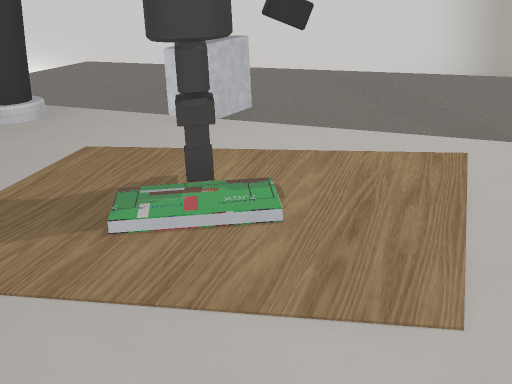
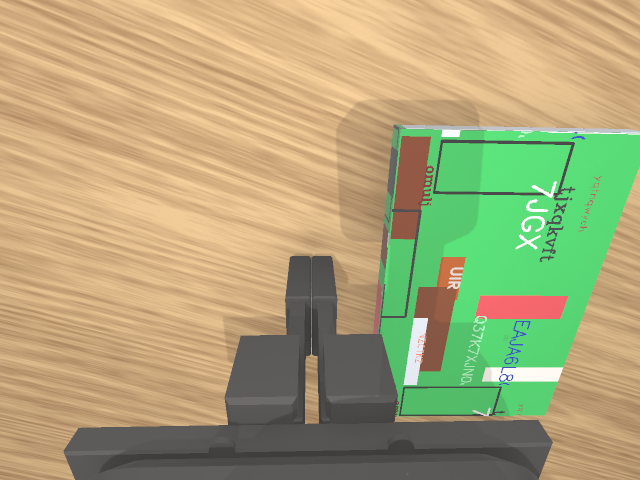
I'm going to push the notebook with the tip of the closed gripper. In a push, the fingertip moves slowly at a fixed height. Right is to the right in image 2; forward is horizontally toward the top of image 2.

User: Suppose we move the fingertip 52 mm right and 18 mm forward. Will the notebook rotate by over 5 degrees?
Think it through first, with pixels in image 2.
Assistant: The push goes from (311, 282) to (450, 239).
In image 2, it goes mostly right.
The center of mass is at (480, 291).
The push's line passes above the center of mass.
Pushing right, above the center of mass, turns it clockwise.
Answer: Yes.
